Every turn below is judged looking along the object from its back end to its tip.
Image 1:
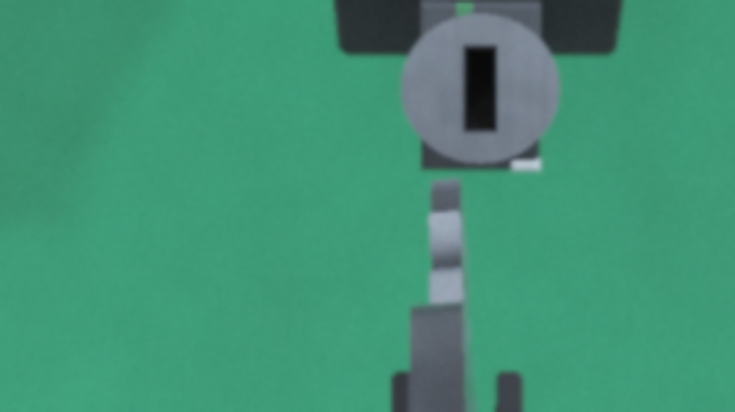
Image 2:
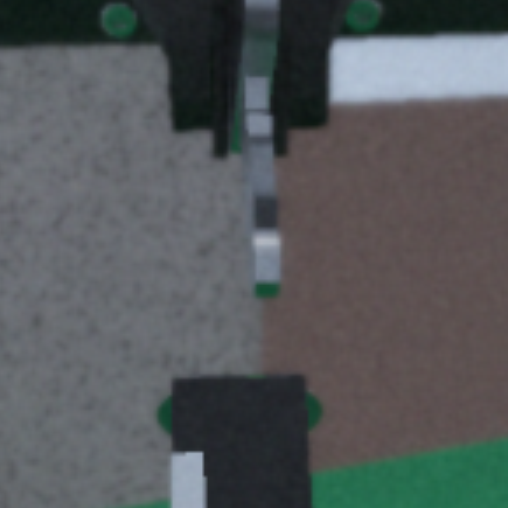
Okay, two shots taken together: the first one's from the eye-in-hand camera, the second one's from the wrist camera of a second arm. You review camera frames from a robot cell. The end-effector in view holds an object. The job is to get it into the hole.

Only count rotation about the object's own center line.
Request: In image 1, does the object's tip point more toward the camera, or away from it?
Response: away
